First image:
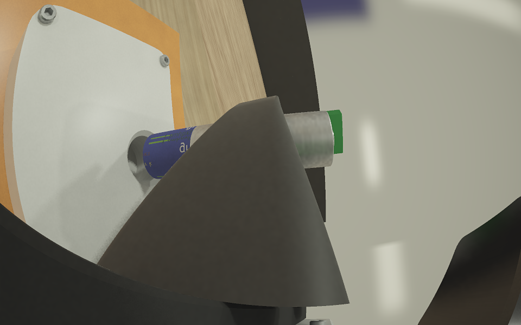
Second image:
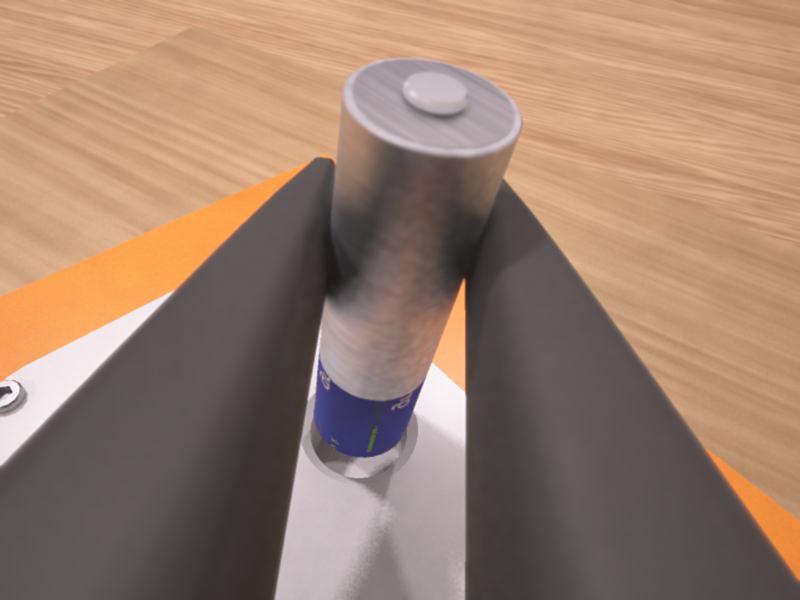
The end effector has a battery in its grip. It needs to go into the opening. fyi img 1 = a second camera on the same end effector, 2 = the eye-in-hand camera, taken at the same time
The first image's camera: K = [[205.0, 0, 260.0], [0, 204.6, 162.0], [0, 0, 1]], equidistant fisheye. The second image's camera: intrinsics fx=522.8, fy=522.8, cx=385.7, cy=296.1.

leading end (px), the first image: (156, 156)
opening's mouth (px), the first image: (147, 158)
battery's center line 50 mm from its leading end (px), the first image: (283, 142)
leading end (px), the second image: (361, 413)
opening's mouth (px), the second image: (359, 425)
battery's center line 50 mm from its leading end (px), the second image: (407, 214)
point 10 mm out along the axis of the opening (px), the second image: (361, 401)
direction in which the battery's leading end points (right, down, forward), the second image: [-0.15, 0.65, 0.75]
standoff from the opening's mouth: 5.1 mm
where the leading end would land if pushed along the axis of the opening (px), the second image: (360, 425)
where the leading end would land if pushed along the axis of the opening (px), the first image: (148, 157)

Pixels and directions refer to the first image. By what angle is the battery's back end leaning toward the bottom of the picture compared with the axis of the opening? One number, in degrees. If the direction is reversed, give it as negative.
2

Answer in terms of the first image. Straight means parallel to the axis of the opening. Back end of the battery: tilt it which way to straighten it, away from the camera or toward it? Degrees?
Toward the camera, 4°

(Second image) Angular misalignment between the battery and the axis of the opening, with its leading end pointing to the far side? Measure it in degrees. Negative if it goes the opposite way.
-1
